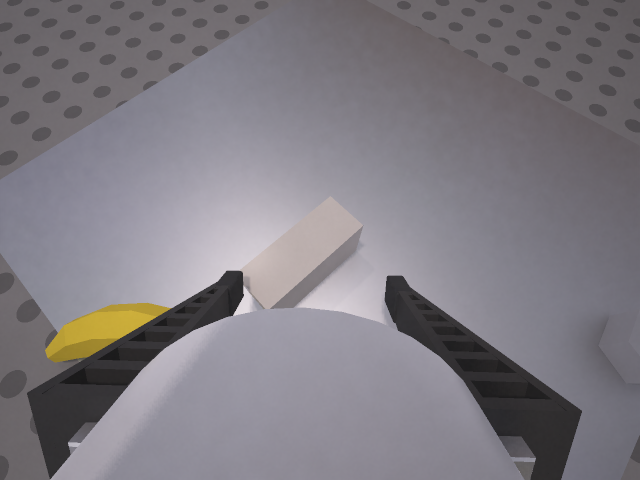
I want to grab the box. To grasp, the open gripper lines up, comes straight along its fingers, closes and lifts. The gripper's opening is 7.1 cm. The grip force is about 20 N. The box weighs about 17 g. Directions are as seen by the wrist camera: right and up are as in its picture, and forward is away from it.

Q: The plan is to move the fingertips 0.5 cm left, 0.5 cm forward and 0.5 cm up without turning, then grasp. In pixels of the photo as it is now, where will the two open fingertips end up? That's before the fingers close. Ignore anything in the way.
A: [235, 273] and [373, 277]

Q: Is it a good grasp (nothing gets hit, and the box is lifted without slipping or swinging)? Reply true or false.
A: false

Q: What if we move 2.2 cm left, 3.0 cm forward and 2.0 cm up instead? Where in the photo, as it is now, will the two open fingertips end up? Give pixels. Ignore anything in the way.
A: [218, 243] and [337, 246]

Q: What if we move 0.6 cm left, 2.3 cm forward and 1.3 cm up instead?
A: [242, 256] and [366, 260]
